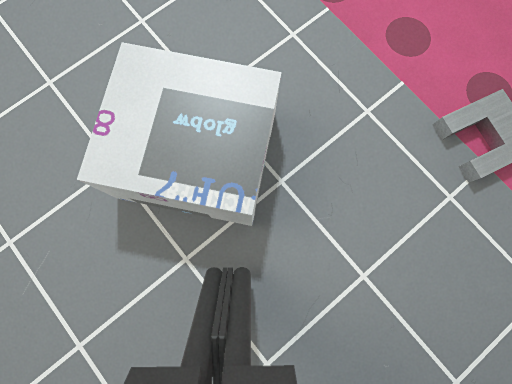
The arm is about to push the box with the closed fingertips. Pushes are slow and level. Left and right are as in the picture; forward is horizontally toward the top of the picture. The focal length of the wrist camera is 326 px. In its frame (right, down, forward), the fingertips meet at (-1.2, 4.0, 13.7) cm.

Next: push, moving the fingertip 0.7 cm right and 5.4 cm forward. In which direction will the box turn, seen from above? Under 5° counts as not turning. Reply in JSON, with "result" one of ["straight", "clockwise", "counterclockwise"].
{"result": "counterclockwise"}
